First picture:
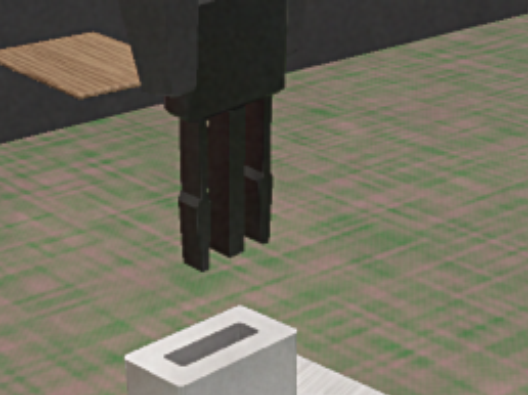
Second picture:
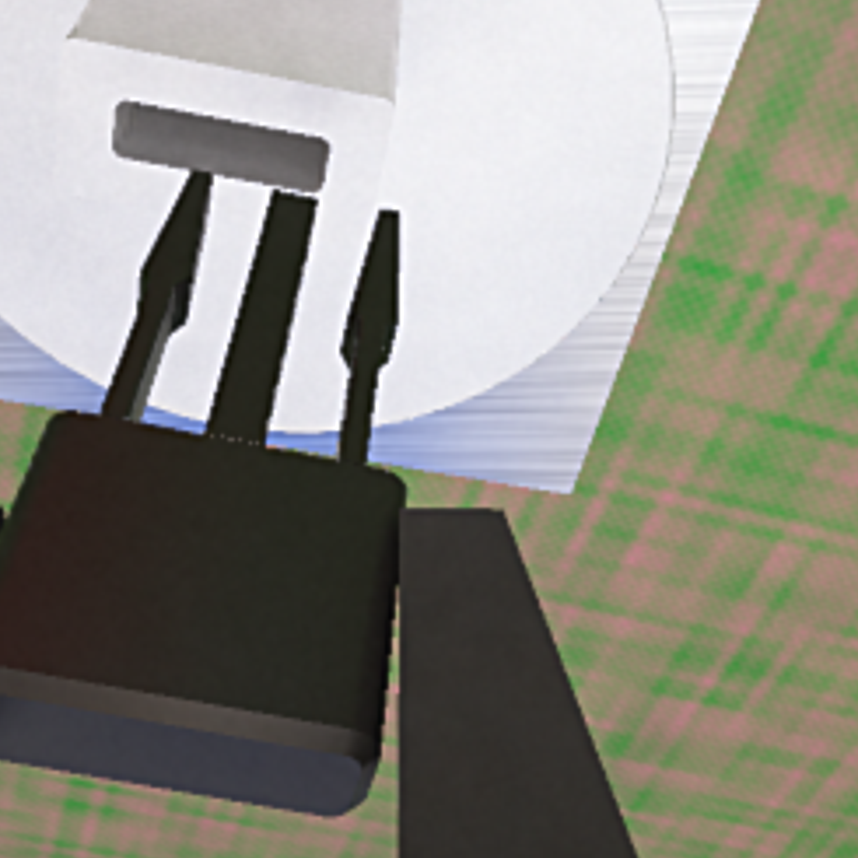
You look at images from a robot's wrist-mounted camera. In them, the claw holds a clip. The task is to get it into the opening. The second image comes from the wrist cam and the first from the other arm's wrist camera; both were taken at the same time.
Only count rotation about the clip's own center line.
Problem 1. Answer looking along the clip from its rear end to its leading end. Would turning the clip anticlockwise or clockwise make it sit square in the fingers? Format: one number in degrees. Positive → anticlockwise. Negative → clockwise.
10
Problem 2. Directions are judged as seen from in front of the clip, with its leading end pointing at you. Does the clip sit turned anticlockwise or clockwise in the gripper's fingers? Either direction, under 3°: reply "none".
Anticlockwise
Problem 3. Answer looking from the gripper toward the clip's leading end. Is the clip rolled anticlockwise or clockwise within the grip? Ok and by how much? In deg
10° clockwise
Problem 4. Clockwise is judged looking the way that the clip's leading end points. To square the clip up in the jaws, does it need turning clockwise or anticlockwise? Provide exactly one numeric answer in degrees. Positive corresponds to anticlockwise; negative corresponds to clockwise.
10
